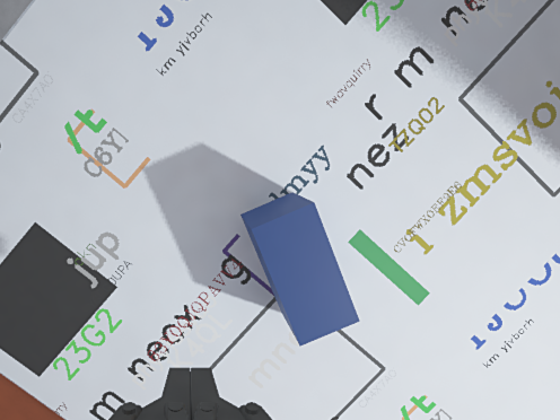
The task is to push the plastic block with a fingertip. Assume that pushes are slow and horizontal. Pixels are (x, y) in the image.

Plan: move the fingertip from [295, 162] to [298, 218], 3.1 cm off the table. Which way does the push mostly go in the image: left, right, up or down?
down

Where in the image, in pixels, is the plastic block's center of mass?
[296, 264]

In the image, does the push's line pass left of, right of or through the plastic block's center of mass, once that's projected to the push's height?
Through it

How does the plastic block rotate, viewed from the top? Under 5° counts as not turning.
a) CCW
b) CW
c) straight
c
